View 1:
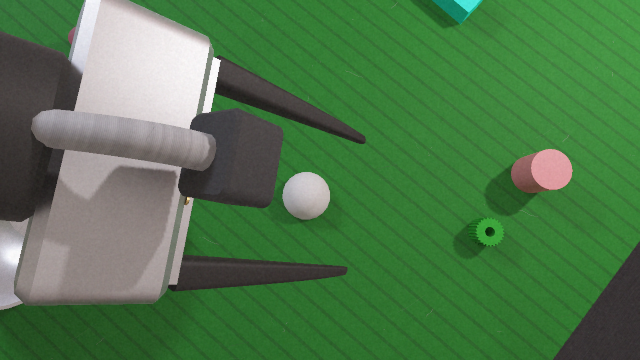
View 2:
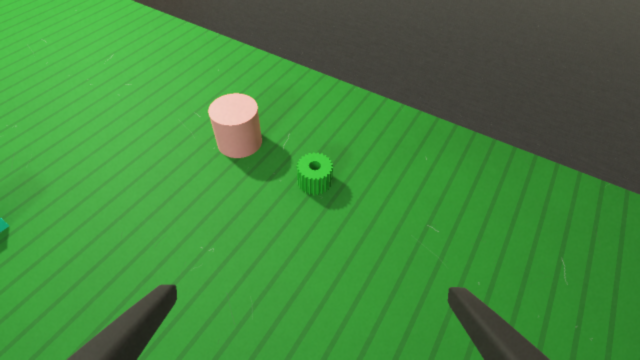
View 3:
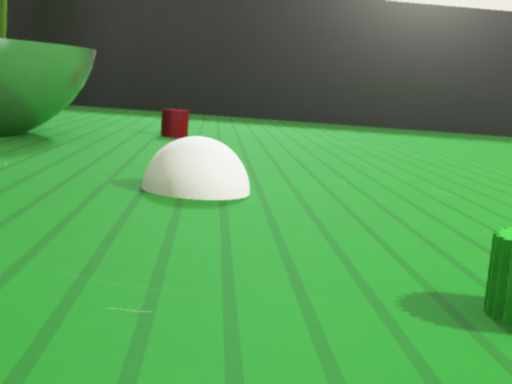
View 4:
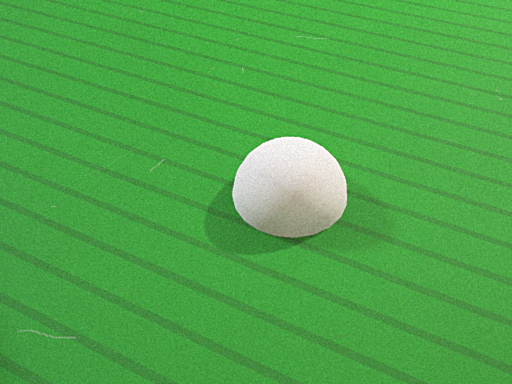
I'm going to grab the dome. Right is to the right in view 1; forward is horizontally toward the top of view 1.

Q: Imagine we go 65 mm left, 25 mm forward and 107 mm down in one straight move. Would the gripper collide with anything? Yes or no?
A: No
